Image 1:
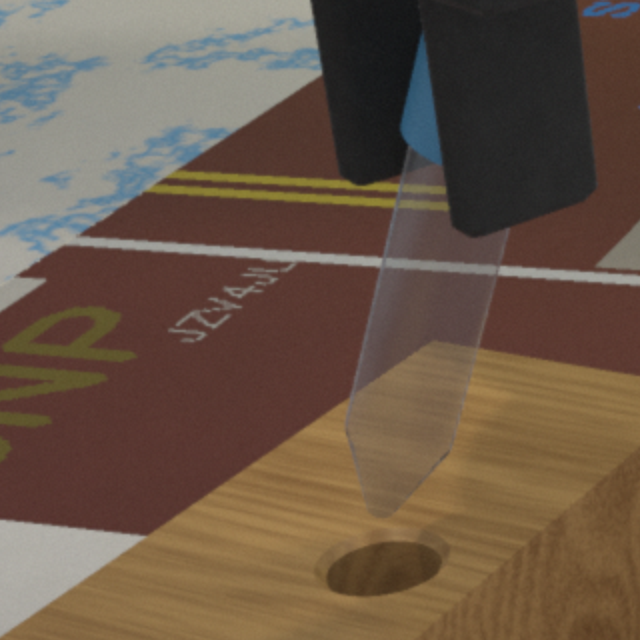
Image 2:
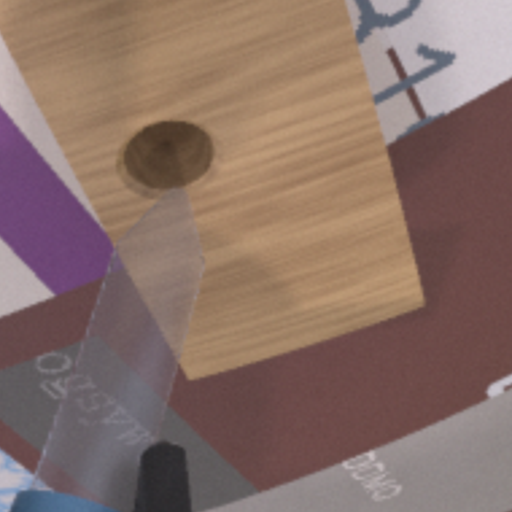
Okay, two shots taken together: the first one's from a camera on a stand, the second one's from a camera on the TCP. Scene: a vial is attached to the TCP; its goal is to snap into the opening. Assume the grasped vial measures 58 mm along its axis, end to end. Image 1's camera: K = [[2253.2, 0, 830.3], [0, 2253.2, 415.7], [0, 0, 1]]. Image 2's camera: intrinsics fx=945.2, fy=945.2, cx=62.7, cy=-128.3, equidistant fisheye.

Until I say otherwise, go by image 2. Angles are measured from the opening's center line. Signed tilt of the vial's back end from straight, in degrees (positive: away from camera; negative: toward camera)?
+9°
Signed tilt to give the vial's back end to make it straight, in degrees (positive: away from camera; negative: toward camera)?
-9°
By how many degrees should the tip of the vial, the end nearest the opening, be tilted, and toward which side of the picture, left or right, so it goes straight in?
19° to the left
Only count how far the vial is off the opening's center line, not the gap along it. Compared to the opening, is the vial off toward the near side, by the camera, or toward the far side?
Toward the far side, 1 mm.
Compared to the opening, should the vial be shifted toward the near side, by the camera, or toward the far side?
Toward the near side, 1 mm.
